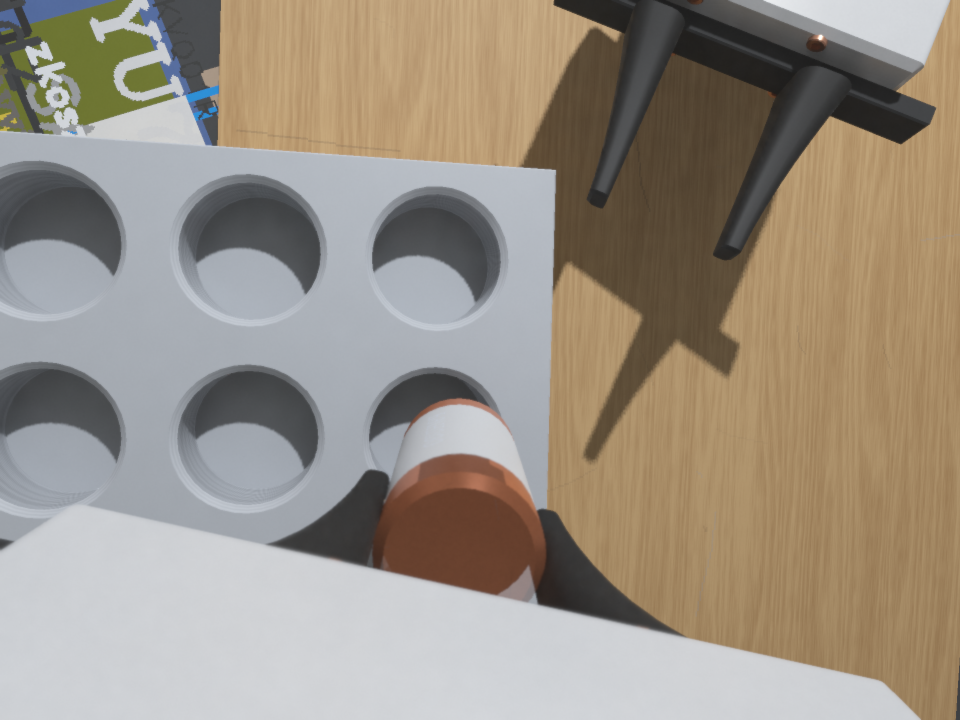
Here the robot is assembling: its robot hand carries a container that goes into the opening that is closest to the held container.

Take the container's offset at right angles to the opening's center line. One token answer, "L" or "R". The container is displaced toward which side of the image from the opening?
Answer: R

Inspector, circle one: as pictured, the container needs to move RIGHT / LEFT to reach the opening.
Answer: Left

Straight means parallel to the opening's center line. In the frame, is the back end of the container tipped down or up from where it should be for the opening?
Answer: down

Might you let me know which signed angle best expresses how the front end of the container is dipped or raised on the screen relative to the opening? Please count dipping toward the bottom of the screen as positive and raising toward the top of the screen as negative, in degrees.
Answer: -6.5°

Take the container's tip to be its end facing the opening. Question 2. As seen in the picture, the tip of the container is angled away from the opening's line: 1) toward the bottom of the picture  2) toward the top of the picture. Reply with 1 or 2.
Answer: 2

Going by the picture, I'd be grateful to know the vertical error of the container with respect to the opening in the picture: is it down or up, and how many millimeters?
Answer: Down, 1.3 mm

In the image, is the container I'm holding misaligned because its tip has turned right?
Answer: Yes

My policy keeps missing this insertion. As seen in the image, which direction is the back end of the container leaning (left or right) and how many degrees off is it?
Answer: Left, 8.5 degrees
